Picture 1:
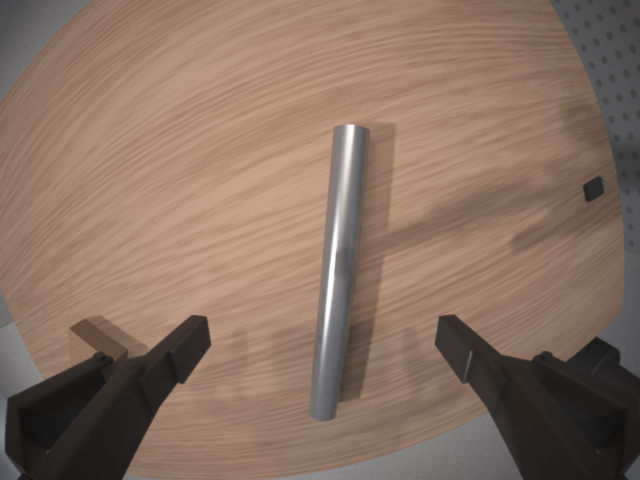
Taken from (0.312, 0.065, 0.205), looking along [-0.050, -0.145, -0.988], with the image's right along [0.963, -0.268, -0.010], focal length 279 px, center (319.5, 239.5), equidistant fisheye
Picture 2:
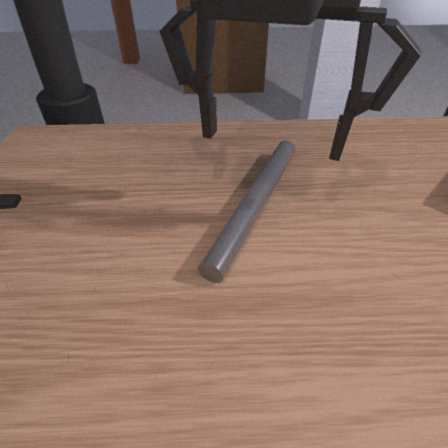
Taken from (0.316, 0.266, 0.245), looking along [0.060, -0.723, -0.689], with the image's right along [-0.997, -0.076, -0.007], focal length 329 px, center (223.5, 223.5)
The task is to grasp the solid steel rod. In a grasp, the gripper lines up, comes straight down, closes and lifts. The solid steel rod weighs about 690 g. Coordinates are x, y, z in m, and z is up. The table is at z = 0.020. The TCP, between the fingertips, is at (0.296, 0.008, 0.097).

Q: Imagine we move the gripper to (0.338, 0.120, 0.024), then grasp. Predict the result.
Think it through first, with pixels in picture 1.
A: Open fingertips: (260, 109) and (412, 111)
Their height above the table: 0.004 m
Way in: clear.
Between the pads: nothing. They close 0.009 m to the side of it.
Answer: The fingers miss it, and close on air.

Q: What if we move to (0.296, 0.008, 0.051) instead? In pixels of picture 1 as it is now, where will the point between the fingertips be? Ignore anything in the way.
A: (323, 298)

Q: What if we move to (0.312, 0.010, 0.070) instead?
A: (351, 301)

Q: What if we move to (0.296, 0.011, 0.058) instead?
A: (321, 298)

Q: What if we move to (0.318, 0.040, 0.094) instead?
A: (352, 251)
